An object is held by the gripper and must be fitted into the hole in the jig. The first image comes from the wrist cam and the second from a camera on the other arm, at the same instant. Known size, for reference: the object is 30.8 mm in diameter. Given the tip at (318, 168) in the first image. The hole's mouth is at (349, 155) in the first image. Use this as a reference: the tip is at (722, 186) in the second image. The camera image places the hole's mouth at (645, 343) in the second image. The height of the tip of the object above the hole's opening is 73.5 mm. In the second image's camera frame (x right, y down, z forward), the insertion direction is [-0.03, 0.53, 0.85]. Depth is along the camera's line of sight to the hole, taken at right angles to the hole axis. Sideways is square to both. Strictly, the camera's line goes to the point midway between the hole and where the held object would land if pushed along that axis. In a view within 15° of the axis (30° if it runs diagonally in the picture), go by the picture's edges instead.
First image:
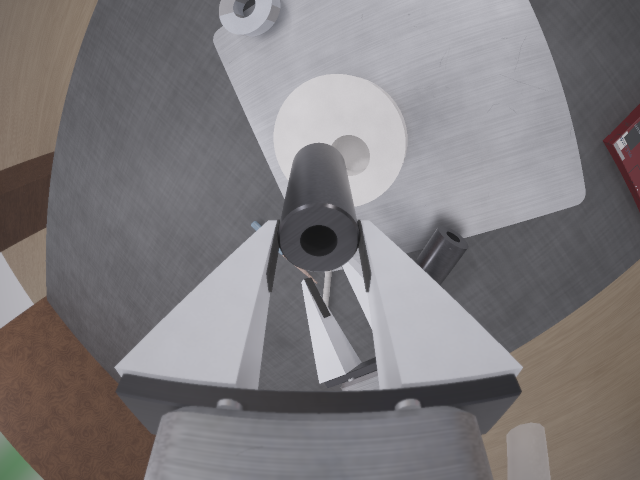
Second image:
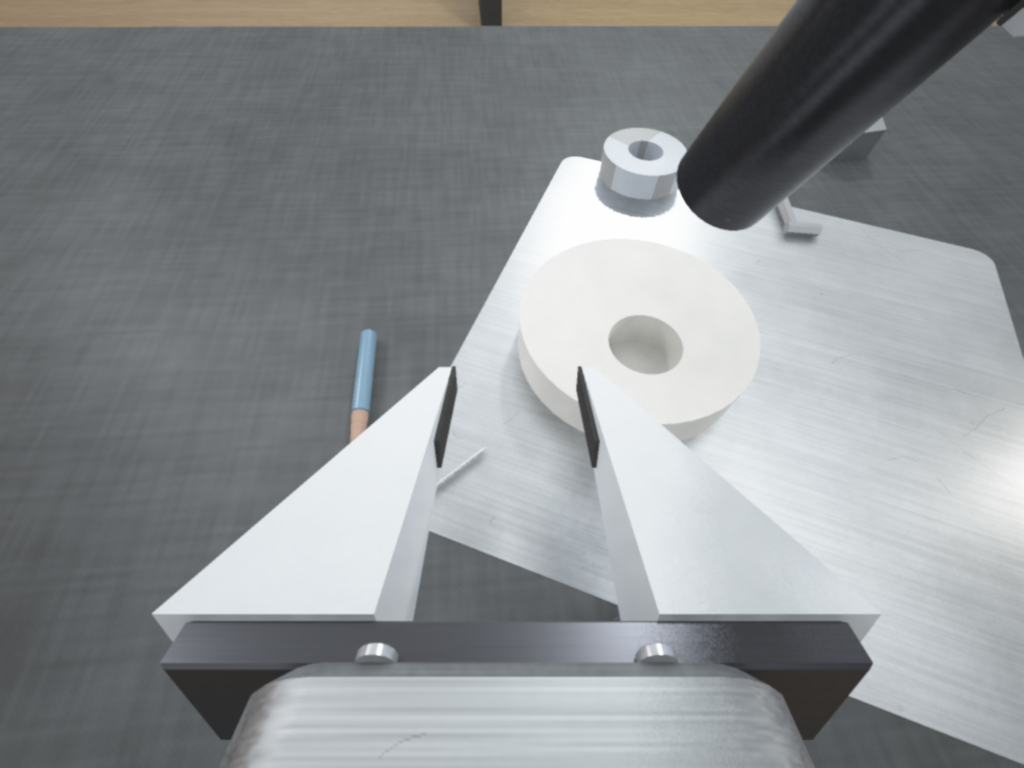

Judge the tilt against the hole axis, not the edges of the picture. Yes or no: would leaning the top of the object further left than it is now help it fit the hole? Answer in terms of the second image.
yes
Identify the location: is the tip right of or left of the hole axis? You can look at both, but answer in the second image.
right
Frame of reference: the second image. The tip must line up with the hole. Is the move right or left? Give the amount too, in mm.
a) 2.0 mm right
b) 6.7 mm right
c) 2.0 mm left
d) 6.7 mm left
c
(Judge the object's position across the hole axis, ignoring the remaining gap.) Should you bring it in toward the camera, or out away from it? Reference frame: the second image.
In toward the camera
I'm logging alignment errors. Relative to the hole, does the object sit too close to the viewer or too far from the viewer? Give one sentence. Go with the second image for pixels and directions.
It sits too far from the viewer.
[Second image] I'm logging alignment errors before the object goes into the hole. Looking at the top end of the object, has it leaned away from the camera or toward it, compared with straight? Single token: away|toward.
toward
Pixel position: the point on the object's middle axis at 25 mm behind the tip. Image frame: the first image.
(318, 186)
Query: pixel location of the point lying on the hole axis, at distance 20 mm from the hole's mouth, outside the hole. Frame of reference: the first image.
(342, 160)
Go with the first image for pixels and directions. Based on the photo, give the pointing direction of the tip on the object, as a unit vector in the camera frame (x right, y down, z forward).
[0.00, -0.53, 0.85]
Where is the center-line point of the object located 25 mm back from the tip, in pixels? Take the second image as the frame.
(782, 122)
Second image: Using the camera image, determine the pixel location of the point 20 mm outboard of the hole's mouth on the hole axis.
(659, 313)
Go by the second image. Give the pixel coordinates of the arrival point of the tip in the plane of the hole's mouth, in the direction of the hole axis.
(654, 335)
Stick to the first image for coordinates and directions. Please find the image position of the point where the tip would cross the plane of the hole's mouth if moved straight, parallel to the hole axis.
(349, 147)
